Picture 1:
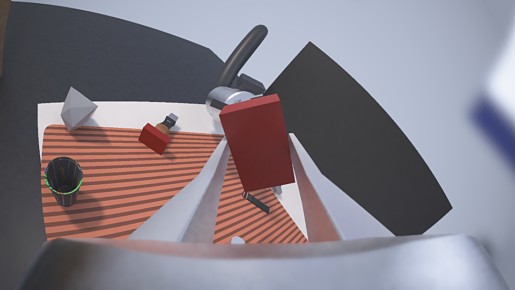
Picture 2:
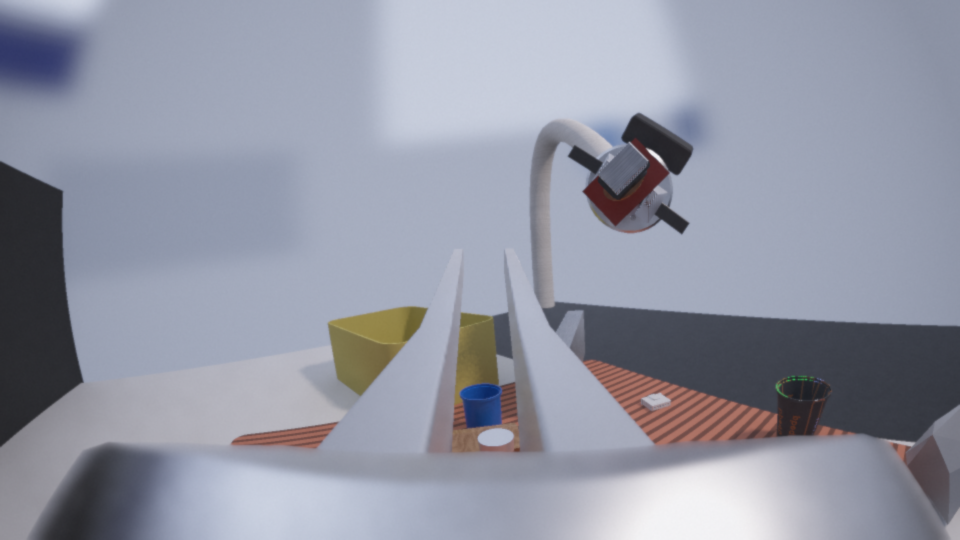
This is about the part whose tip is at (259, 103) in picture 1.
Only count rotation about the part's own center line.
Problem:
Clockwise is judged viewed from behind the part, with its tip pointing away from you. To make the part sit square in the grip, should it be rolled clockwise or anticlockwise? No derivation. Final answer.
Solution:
Clockwise
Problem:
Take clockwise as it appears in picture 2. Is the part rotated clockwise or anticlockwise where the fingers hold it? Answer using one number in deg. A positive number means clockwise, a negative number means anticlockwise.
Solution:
+13
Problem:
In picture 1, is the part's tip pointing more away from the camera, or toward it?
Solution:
Away
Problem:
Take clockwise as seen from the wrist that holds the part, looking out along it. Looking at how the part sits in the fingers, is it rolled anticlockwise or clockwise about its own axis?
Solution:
Anticlockwise
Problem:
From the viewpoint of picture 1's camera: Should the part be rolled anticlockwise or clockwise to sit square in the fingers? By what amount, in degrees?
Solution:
Clockwise, 13°
